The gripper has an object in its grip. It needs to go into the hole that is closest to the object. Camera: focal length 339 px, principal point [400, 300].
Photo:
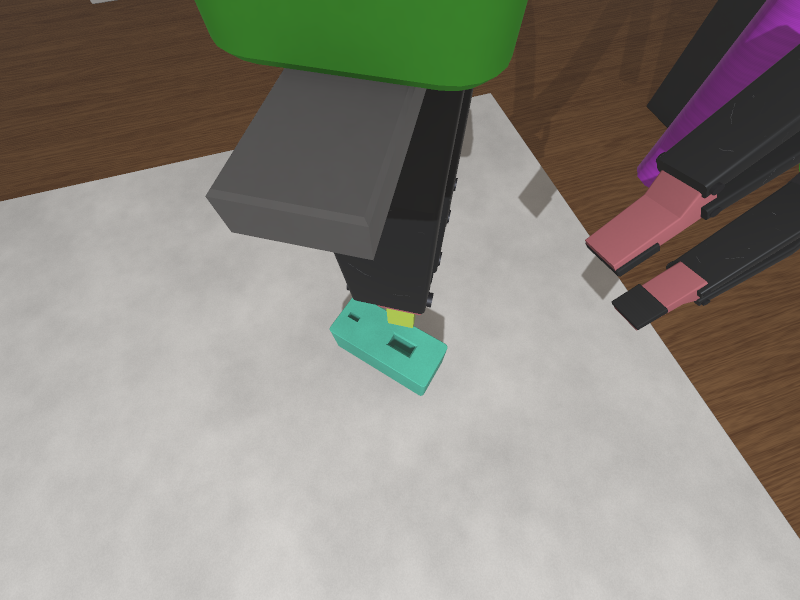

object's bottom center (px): [401, 320]
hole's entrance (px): [401, 344]
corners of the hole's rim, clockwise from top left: [394, 333], [415, 346], [409, 356], [387, 343]
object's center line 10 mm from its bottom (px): [401, 313]
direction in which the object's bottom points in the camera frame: [0.01, 0.44, 0.90]
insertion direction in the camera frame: [0.01, 0.44, 0.90]
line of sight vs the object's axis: 22.3°
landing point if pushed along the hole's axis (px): [401, 338]

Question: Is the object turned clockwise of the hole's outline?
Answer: No.

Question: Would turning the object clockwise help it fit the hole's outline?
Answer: Yes.

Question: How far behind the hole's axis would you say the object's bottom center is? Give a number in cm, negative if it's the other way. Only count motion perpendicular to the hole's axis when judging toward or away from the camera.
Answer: 0.4

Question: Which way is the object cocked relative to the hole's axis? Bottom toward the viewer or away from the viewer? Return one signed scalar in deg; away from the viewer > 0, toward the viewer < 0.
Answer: 0.0
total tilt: 0.0°
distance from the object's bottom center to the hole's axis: 0.4 cm
